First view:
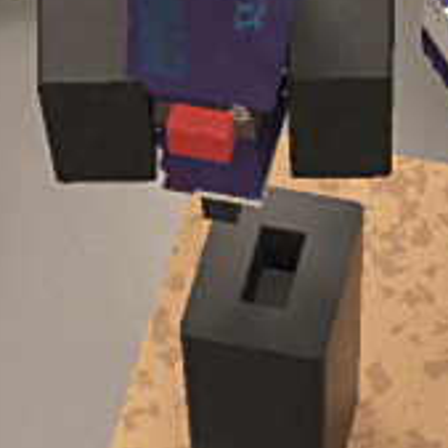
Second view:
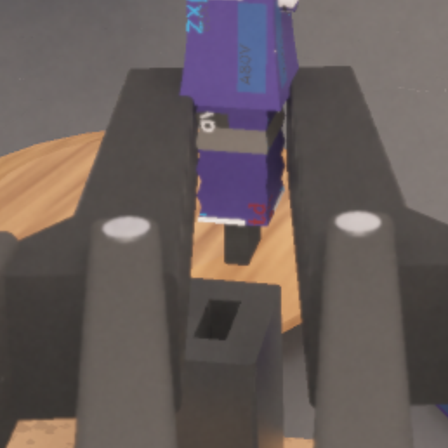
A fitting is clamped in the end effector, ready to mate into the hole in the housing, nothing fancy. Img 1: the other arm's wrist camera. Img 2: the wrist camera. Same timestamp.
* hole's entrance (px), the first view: (273, 267)
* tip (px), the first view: (230, 187)
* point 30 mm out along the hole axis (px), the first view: (268, 80)
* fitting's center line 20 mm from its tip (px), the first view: (219, 69)
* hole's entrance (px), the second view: (217, 318)
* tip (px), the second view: (243, 251)
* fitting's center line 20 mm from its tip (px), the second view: (241, 125)
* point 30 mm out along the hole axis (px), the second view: (210, 142)
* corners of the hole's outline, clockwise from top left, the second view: (210, 298), (240, 301), (225, 339), (193, 337)
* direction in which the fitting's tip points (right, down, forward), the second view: [-0.02, 0.95, 0.32]
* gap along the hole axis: 12 mm
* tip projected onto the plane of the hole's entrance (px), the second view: (245, 321)
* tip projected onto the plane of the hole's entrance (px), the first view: (234, 259)
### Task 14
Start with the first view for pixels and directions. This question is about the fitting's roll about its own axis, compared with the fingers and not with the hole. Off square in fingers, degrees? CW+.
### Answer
+13°
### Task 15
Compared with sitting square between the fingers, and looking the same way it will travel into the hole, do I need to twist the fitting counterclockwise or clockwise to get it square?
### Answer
counterclockwise
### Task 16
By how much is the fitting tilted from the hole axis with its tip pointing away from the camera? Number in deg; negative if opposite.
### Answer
5
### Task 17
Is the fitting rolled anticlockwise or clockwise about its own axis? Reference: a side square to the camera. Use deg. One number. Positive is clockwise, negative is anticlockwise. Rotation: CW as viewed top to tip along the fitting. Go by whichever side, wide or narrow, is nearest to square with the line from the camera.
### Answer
18
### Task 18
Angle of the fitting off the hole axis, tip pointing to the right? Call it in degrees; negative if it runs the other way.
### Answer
1
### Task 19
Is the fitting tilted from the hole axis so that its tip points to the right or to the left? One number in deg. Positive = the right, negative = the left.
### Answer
1
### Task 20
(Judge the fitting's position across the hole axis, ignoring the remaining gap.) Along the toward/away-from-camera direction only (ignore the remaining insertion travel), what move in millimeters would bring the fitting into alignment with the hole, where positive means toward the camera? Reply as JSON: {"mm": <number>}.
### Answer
{"mm": 1}
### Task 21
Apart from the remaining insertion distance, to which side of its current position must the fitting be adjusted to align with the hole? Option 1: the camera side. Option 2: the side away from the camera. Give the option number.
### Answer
1
